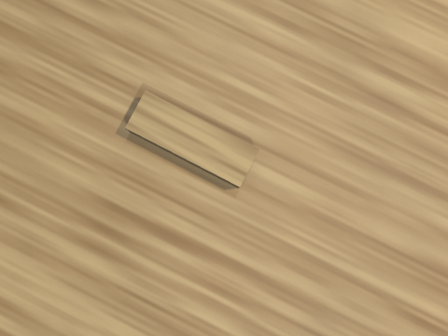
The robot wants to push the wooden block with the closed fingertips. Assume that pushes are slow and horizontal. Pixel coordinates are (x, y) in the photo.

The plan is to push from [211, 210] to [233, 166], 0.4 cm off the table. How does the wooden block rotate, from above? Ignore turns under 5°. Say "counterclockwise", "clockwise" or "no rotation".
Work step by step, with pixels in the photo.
In the photo, it goes mostly up.
The center of mass is at [192, 140].
The push's line passes right of the center of mass.
Pushing up, right of the center of mass, turns it counterclockwise.
Answer: counterclockwise
